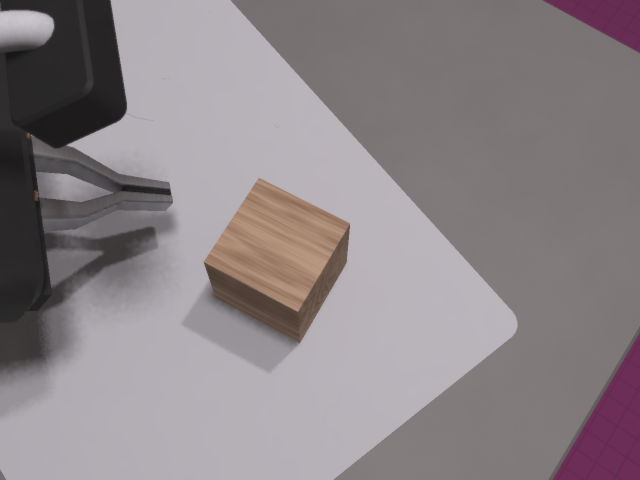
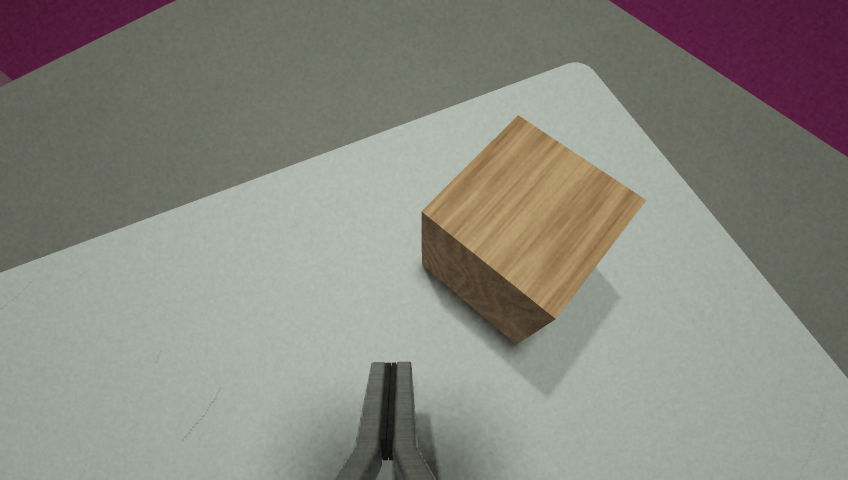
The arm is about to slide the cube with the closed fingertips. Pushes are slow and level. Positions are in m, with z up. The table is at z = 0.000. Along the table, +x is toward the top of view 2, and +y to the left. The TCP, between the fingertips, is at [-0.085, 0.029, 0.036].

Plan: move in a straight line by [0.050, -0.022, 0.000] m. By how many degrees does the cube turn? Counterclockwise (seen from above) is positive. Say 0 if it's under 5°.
-16

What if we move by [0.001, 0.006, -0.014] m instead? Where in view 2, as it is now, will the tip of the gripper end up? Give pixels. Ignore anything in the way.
[378, 372]

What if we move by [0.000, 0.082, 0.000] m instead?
[144, 372]
